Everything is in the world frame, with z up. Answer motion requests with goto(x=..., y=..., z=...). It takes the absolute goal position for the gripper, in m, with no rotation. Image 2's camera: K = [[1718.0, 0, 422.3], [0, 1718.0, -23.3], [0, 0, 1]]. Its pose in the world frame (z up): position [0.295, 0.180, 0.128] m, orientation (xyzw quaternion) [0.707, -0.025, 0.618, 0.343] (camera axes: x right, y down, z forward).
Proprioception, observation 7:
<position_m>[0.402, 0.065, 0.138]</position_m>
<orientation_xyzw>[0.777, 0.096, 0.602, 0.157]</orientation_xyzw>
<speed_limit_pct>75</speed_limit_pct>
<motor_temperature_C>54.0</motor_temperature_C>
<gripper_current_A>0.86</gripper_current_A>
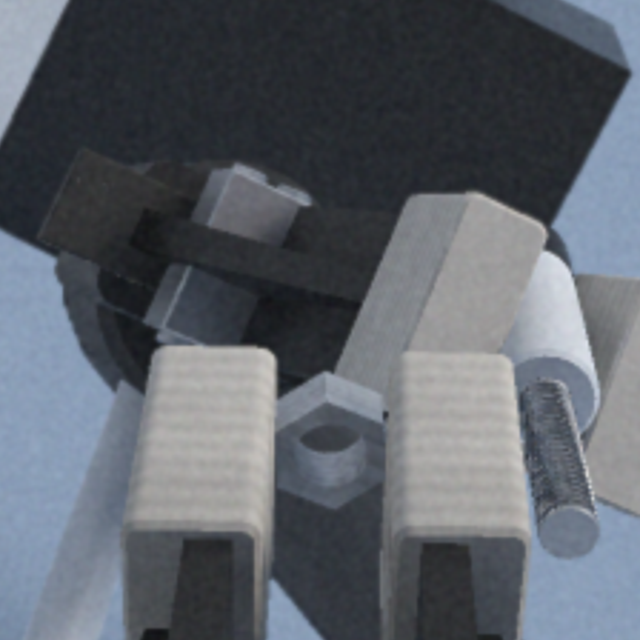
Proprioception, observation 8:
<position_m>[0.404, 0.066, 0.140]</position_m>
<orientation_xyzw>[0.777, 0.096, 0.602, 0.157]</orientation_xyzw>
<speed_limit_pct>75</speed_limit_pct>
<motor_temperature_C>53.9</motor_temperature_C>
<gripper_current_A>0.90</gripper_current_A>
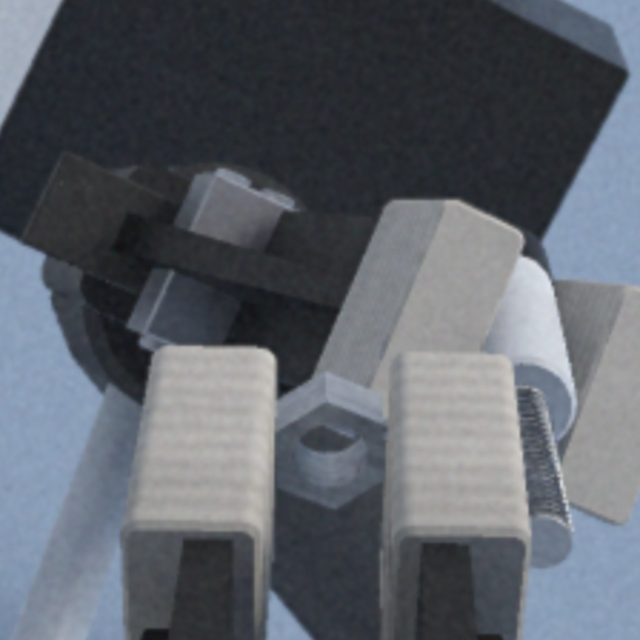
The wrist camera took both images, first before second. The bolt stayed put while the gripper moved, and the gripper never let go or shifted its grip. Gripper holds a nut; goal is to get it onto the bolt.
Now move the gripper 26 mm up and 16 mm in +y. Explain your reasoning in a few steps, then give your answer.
Now at [0.404, 0.066, 0.140]
Move by [0.000, 0.016, 0.026]
x: 0.404 + 0.000 = 0.404
y: 0.066 + 0.016 = 0.082
z: 0.140 + 0.026 = 0.166
So: goto(x=0.404, y=0.082, z=0.166)

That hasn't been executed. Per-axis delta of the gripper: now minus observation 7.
[0.002, 0.001, 0.002]
